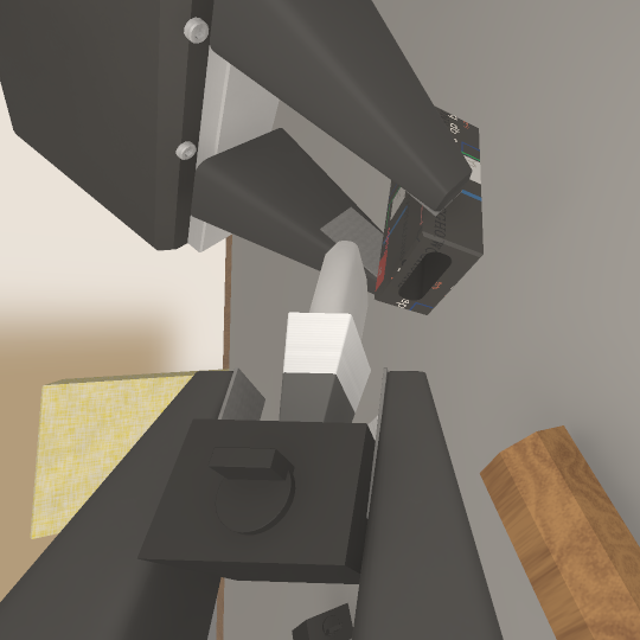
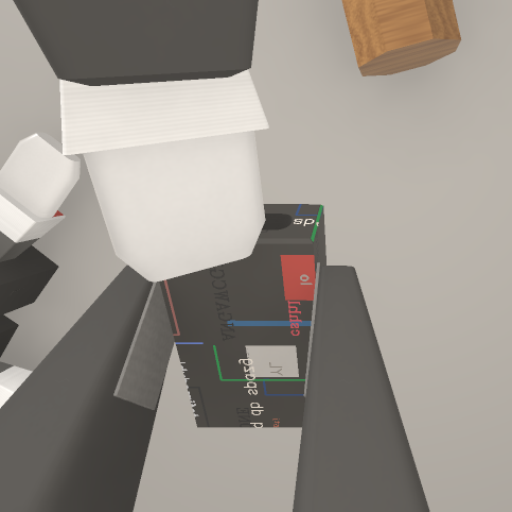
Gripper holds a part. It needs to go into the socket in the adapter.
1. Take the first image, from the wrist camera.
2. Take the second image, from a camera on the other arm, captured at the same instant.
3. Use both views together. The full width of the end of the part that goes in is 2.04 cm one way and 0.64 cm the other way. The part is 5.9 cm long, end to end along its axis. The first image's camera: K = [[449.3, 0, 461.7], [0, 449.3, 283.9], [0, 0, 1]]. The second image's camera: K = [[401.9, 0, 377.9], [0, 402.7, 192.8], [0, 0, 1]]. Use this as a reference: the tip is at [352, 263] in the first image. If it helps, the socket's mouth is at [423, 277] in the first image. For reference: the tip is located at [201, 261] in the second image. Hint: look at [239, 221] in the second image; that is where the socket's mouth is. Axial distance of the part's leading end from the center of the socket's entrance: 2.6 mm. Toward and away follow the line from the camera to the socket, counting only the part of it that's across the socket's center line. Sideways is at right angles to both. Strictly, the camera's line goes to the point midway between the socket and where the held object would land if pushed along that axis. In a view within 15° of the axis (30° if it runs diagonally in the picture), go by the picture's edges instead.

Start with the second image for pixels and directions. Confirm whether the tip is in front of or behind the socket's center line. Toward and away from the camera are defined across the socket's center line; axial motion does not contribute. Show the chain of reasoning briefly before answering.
The second image: tip at [201, 261], socket at [239, 221]
The first image: tip at [352, 263], socket at [423, 277]
Let g be the gap along the axis, d the offset away from the second image's camera, and s the offset to the right in the second image
s ≈ -7.0 mm
In the second image it looks -5.1 mm out along the axis: 0.89 g + 0.45 d + 0.02 s = -5.1
In the first image it looks -16.3 mm across the axis (right is positive): 1.0 d + 0.01 s = -16.3
Solving: g = 2.6 mm, d = -16.2 mm
Final answer: in front
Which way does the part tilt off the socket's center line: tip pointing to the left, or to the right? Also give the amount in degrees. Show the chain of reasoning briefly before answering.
Tip at [201, 261]
20 mm back along its center line: [174, 135]
If it were straight, that would be at [175, 134]
The difference has a component of 1.2 px to the left
At about 8.36 px/mm, that's 1.2 / 8.36 = 0.1 mm
Its back end leans asin(0.1 / 20) = 0° that way
Final answer: 0°
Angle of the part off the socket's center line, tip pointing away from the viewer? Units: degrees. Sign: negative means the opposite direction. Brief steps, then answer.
If it were straight, the part would be seen about 59° from end-on
It's seen about 57° from end-on
Its back end leans 59 - 57 = 2° toward the viewer, so its tip points away from the viewer
Final answer: 2
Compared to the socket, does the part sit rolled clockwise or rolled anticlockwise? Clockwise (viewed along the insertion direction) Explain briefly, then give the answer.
Across its tip, its midline runs from [145, 275] to [251, 248]
Matched to the socket, that would run from [151, 260] to [250, 261]
So it's rolled about 29° anticlockwise
Final answer: anticlockwise
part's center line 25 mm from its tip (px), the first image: [329, 363]
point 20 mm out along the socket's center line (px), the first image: [419, 350]
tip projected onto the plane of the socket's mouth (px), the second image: [204, 275]
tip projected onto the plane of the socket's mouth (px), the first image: [353, 254]
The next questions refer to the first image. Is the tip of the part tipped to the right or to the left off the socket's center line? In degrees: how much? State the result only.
2° right
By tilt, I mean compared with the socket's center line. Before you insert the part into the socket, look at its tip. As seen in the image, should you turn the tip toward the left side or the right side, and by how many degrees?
The left side, 2 degrees
